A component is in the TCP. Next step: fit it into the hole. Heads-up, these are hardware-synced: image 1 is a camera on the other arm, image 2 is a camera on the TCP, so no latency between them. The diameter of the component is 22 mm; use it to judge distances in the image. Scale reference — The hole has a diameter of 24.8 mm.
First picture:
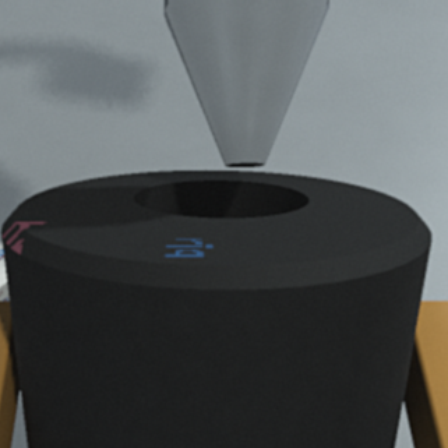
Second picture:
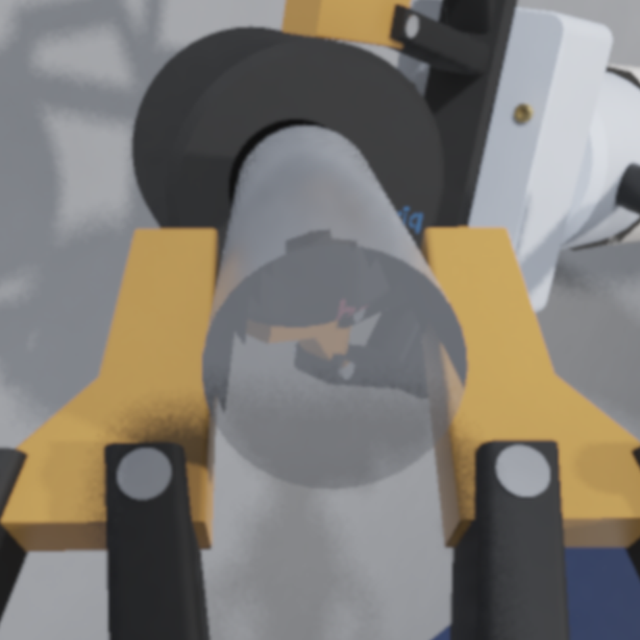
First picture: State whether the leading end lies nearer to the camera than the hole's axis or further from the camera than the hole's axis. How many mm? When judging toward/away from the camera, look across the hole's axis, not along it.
0.5 mm further
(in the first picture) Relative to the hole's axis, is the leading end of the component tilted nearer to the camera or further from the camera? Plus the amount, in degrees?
16° nearer
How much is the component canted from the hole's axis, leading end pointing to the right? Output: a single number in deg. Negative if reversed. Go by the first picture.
2
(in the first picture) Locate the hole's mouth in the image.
[220, 196]
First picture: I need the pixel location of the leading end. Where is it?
[245, 165]
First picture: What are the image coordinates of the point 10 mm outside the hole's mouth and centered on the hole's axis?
[223, 122]
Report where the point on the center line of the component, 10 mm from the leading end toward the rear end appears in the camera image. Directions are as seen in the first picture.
[245, 89]
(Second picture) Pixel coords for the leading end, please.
[301, 172]
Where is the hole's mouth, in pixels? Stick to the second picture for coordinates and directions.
[292, 184]
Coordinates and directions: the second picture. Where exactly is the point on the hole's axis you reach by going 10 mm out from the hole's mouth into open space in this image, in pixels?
[309, 197]
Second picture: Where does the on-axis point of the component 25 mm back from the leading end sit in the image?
[306, 202]
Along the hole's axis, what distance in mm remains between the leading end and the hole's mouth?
4.4 mm
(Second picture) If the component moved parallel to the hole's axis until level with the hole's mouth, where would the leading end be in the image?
[294, 167]
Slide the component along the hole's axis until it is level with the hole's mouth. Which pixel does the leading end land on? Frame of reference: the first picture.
[243, 196]
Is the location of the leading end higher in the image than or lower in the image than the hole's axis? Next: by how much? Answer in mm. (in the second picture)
3.2 mm higher
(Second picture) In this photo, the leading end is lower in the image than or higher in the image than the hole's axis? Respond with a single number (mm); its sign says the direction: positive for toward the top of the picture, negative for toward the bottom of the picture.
3.2
